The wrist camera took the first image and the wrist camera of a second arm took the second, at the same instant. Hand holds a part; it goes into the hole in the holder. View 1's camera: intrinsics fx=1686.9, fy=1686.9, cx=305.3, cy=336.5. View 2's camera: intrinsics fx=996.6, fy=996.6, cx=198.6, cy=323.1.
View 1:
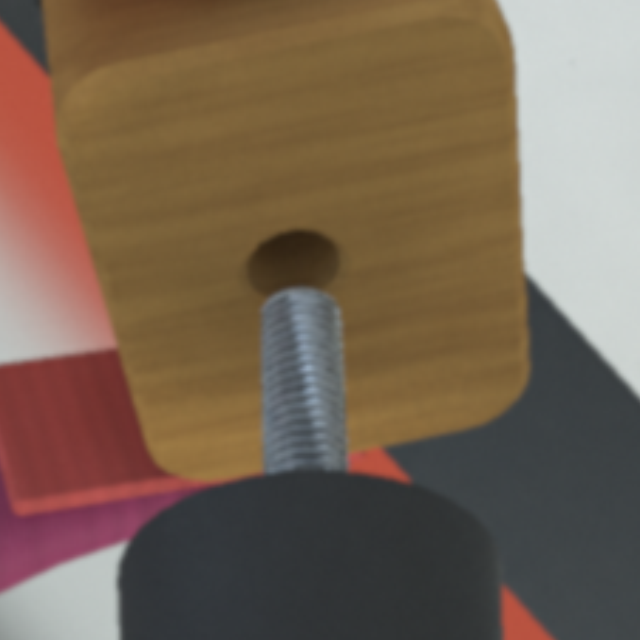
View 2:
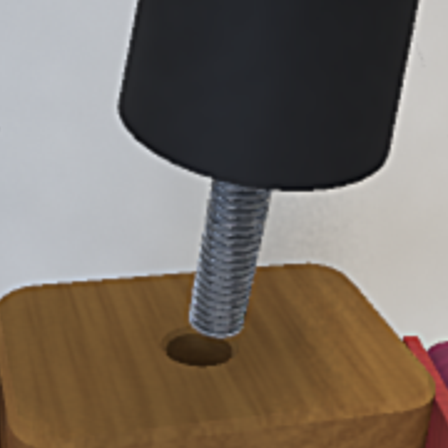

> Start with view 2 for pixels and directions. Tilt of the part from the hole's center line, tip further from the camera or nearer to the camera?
further
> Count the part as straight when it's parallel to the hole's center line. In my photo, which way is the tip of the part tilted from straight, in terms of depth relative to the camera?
Away from the camera
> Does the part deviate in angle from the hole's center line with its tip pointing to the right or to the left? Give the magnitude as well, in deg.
left, 6.0 deg
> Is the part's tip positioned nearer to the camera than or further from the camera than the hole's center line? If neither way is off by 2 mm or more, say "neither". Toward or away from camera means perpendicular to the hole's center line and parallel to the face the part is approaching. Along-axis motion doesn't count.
neither
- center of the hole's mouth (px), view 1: (294, 271)
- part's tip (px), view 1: (300, 312)
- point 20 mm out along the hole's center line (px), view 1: (343, 473)
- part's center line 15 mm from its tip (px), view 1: (306, 478)
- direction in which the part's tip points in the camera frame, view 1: [-0.03, -0.76, 0.65]
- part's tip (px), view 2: (215, 322)
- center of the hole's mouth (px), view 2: (199, 345)
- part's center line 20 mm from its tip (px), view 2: (248, 152)
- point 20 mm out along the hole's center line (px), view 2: (208, 167)
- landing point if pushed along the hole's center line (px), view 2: (214, 345)
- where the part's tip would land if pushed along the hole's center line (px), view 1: (294, 286)
